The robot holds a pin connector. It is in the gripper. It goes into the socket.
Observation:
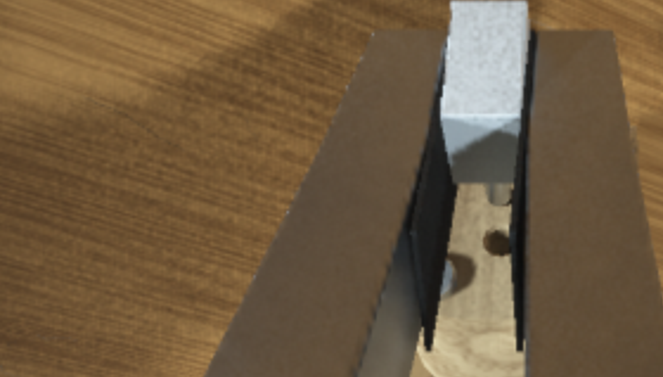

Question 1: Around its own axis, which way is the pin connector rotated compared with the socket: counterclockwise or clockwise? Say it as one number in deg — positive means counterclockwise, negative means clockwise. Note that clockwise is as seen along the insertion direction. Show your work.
Across its tip, its midline runs from (488, 170) to (511, 170)
Matched to the socket, that would run from (488, 170) to (511, 170)
So it's rolled about 0°
Answer: 0

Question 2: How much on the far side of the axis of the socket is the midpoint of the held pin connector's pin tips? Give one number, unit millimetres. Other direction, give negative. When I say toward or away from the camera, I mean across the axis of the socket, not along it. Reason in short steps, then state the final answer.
Tip at (500, 170), socket at (503, 215)
Gap along the axis ≈ 8.4 mm
Pushed straight in, it lands at (504, 205)
Its miss has a component of 9.6 px away from the camera
Scale that way ≈ 6.14 px/mm
Offset = 9.6 / 6.14 = 1.6 mm
Answer: 1.6

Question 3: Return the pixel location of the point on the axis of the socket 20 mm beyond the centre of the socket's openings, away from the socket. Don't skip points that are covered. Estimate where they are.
(492, 126)

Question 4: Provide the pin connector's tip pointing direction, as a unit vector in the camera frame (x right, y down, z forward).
[0.00, 0.57, 0.82]

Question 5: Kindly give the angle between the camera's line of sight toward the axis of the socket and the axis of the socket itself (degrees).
33

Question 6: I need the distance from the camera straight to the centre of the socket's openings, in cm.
16.9 cm

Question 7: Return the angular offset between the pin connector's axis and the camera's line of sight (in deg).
33

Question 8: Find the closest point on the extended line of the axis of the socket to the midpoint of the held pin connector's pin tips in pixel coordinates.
(499, 180)

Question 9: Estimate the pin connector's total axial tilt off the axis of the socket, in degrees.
2
